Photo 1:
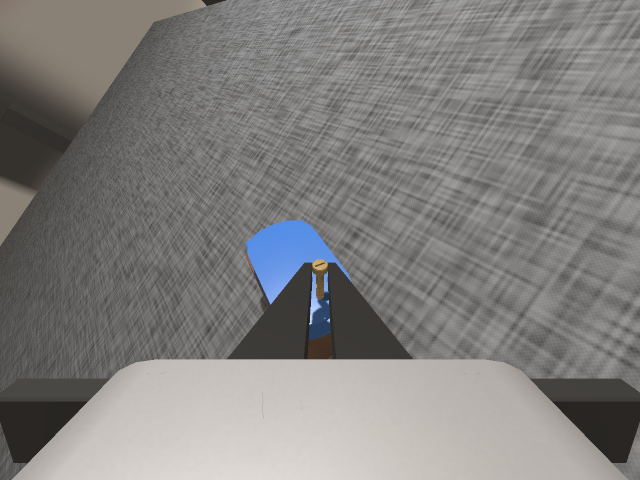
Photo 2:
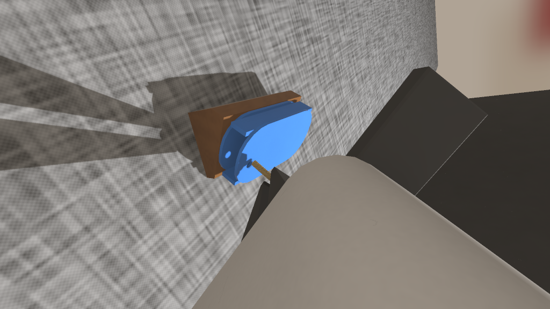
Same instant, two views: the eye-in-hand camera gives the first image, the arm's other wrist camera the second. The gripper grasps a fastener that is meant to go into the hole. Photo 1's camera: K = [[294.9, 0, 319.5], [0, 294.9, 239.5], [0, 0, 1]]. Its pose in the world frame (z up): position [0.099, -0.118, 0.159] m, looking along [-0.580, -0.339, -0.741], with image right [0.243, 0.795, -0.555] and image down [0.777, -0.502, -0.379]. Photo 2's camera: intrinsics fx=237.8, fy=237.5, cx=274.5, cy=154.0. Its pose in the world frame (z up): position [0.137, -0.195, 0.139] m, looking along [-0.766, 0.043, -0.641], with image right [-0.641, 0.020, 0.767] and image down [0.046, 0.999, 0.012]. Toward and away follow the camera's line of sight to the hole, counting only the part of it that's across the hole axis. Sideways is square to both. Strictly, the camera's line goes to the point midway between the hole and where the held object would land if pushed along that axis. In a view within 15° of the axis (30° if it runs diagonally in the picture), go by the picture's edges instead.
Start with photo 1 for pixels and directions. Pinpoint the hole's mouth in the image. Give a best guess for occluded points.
[326, 296]
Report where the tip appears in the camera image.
[320, 296]
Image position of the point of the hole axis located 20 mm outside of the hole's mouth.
[323, 272]
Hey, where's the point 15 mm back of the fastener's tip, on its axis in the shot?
[320, 276]
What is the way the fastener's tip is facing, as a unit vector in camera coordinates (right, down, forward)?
[0.00, 0.75, 0.66]
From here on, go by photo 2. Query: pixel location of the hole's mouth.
[249, 164]
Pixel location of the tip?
[253, 162]
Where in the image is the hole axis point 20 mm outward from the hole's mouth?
[273, 183]
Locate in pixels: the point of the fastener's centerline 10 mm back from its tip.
[265, 172]
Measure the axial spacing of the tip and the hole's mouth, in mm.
2
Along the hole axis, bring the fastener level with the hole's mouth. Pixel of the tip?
[250, 160]
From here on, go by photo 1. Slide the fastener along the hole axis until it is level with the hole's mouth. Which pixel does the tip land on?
[320, 299]
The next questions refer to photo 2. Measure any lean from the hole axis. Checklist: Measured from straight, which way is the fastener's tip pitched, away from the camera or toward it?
The tip is pitched 5° toward the camera.
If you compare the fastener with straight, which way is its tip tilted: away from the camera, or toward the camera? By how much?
Toward the camera, 5 degrees
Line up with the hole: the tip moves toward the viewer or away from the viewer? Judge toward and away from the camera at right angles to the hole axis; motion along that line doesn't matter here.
Away
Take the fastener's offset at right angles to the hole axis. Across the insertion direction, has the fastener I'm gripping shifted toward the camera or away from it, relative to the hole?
It has shifted toward the camera.
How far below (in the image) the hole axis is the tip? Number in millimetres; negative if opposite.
-3
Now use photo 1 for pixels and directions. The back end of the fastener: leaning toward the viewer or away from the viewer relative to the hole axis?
Away
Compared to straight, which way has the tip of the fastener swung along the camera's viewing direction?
Toward the camera
